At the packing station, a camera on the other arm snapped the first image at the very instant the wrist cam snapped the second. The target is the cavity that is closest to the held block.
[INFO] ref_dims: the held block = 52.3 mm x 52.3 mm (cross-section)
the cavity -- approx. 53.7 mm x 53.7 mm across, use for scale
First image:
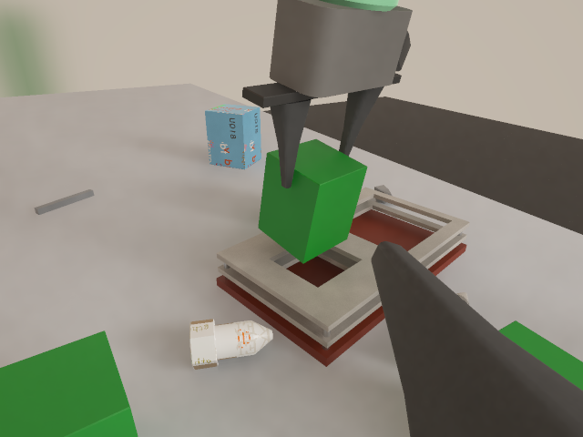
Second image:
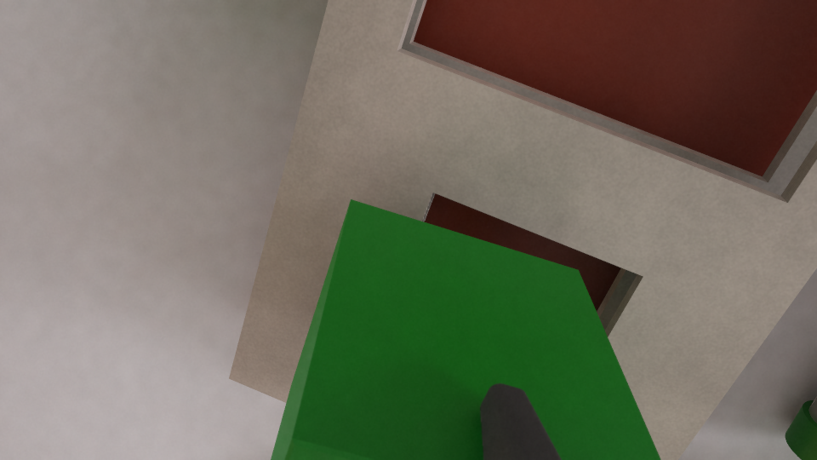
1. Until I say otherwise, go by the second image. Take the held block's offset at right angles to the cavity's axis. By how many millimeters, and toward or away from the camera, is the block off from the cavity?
4 mm toward the camera.
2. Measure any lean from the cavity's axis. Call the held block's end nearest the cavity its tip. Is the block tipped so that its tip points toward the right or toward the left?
Its tip points toward the left.
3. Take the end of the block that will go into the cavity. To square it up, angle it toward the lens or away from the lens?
Away from the lens
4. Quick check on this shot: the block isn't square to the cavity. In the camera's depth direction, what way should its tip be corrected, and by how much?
Away from the camera, 1.9°
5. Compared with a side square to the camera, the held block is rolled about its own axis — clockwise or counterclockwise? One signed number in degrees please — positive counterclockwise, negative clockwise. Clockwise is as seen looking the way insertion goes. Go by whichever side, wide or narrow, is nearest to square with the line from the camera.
-19.9
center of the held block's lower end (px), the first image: (302, 234)
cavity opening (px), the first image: (315, 259)
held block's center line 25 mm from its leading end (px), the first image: (307, 209)
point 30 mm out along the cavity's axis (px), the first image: (316, 226)
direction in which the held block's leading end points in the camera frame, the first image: [-0.14, 0.81, 0.57]
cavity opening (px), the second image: (494, 322)
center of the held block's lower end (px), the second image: (427, 328)
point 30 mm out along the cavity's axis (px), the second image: (483, 394)
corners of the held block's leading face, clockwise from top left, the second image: (351, 198), (577, 268), (489, 435), (291, 382)
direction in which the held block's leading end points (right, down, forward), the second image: [0.02, -0.45, 0.89]
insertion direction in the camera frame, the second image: [0.20, -0.38, 0.90]
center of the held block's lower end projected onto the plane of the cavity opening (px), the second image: (438, 295)
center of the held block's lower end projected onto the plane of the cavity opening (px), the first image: (302, 251)
